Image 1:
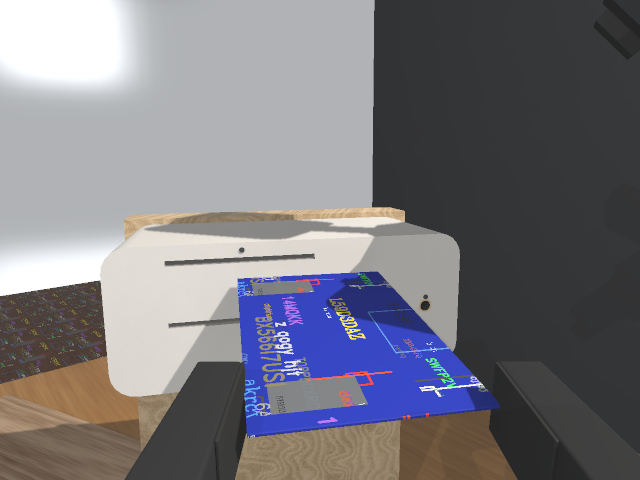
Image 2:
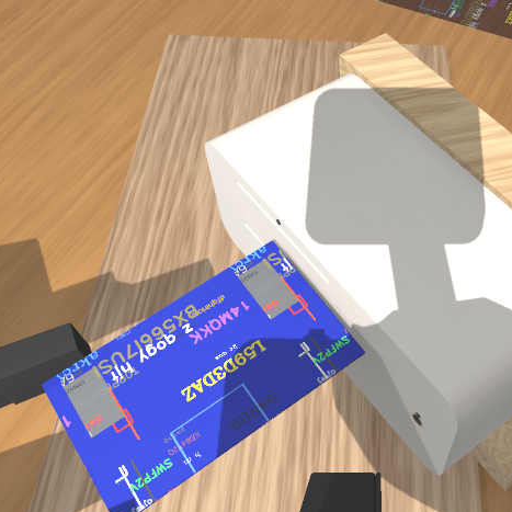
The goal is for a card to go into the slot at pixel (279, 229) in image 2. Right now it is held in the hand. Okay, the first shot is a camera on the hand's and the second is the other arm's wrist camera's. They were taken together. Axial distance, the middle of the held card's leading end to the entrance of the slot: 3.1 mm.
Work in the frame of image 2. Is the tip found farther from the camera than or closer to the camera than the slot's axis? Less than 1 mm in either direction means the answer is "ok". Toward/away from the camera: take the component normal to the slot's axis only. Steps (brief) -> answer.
Tip at (316, 293), slot at (279, 229)
Gap along the axis ≈ 3.1 mm
Pushed straight in, it lands at (324, 289)
Its miss has a component of 7.1 px closer to the camera
Scale that way ≈ 0.93 px/mm
Offset = 7.1 / 0.93 = 7.6 mm
Answer: closer

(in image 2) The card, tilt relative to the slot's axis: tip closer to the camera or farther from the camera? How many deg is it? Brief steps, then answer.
If it were straight, the card would be seen about 72° from end-on
It's seen about 79° from end-on
Its back end leans 79 - 72 = 7° farther from the camera, so its tip points closer to the camera
Answer: closer, 7 degrees

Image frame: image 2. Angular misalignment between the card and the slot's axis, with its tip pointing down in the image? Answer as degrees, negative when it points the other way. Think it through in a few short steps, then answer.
Tip at (316, 293)
50 mm back along its center line: (183, 381)
If it were straight, that would be at (181, 377)
The difference has a component of 6.0 px down in the image
At about 3.27 px/mm, that's 6.0 / 3.27 = 1.8 mm
Its back end leans asin(1.8 / 50) = 2° that way, so its tip points up in the image
Answer: -2
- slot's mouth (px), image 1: (242, 260)
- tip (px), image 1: (309, 275)
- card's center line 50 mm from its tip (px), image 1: (340, 337)
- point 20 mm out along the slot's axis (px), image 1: (245, 272)
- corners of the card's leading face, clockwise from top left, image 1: (241, 278), (374, 271), (374, 273), (241, 280)
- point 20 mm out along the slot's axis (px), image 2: (228, 258)
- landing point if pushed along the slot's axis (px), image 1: (307, 273)

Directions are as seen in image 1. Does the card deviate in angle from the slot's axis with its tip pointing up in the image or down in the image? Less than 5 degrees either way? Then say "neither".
up

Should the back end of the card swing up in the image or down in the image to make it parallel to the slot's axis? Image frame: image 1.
up

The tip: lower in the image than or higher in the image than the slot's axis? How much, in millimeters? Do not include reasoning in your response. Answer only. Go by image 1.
lower, 6.6 mm

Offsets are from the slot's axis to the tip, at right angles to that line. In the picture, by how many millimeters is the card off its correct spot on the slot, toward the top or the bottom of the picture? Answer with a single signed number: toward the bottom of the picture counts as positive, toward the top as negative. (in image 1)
+6.6 mm
